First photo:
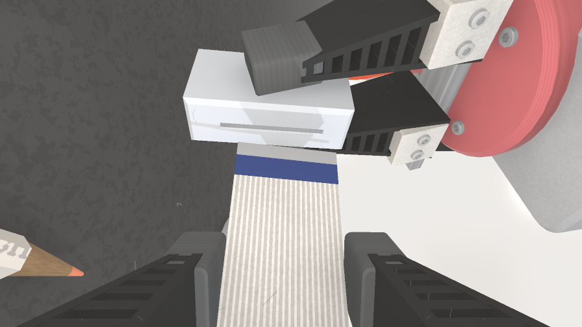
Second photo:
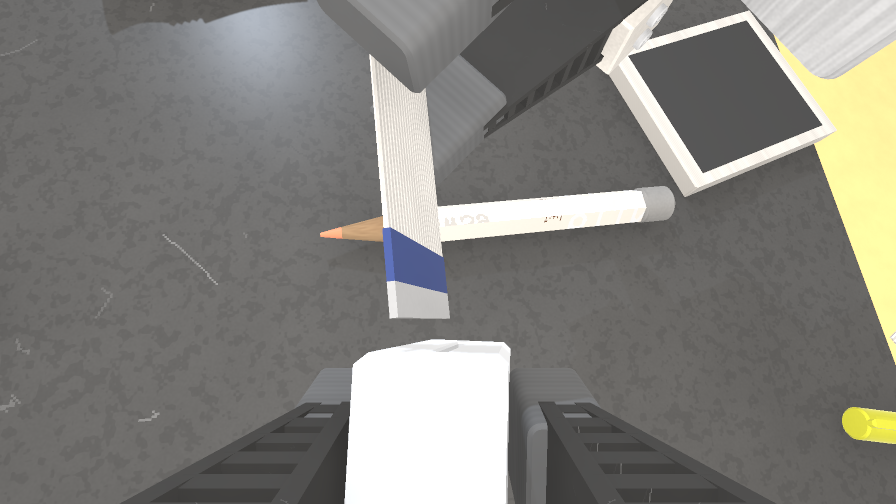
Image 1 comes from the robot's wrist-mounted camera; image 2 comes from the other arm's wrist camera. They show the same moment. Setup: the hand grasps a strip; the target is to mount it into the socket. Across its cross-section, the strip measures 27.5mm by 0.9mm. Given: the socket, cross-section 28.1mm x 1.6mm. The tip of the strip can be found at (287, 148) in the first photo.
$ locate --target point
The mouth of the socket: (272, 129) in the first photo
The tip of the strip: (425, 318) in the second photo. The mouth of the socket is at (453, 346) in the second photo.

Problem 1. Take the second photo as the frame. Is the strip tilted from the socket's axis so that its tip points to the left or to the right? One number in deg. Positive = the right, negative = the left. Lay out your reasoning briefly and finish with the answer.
Tip at (425, 318)
30 mm back along its center line: (406, 110)
If it were straight, that would be at (434, 107)
The difference has a component of 28.6 px to the left
At about 6.94 px/mm, that's 28.6 / 6.94 = 4.1 mm
Its rear end leans asin(4.1 / 30) = 8° that way, so its tip points to the right
=> 8

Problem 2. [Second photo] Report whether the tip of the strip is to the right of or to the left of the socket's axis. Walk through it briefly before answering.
Tip at (425, 318), socket at (453, 346)
Gap along the axis ≈ 3.8 mm
Pushed straight in, it lands at (424, 346)
Its miss has a component of 28.8 px to the left
Scale that way ≈ 7.23 px/mm
Offset = 28.8 / 7.23 = 4.0 mm
=> Left

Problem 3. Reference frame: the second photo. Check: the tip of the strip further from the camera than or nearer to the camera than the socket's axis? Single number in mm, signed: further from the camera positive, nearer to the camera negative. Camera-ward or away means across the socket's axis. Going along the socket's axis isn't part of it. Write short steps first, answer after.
The second photo: tip at (425, 318), socket at (453, 346)
The first photo: tip at (287, 148), socket at (272, 129)
Let g be the gap along the axis, d the offset away from the second photo's camera, and s the offset to the right in the second photo
s ≈ -4.0 mm
In the second photo it looks 3.5 mm out along the axis: 1.0 g + 0.05 d = 3.5
In the first photo it looks 4.6 mm across the axis (right is positive): -0.99 d - 0.12 s = 4.6
Solving: g = 3.7 mm, d = -4.2 mm
=> -4.2

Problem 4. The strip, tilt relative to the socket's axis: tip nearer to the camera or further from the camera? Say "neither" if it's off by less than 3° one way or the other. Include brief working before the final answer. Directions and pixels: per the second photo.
Tip at (425, 318)
30 mm back along its center line: (406, 110)
If it were straight, that would be at (434, 107)
The difference has a component of 2.0 px further from the camera
At about 2.97 px/mm, that's 2.0 / 2.97 = 0.7 mm
Its rear end leans asin(0.7 / 30) = 1° that way, so its tip points nearer to the camera
=> neither

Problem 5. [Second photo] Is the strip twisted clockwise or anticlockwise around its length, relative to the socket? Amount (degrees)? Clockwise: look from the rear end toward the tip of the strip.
Clockwise, 5°

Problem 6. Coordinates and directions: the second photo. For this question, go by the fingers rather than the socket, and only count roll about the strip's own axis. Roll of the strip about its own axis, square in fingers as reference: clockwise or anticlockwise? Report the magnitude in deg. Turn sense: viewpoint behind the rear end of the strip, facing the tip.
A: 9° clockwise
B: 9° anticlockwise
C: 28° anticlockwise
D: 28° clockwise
A
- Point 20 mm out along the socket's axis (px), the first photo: (269, 188)
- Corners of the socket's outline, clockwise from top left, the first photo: (220, 123), (322, 130), (321, 134), (220, 127)
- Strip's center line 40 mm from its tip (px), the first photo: (285, 304)
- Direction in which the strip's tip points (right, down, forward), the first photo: [0.01, -0.85, 0.52]
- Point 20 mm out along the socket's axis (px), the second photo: (458, 208)
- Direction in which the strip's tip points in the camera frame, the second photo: [0.10, 0.98, -0.16]
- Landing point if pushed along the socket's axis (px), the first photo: (287, 138)

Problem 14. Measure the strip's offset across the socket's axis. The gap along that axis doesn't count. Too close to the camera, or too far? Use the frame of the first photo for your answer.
Too far.

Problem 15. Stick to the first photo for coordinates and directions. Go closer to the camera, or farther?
Closer.
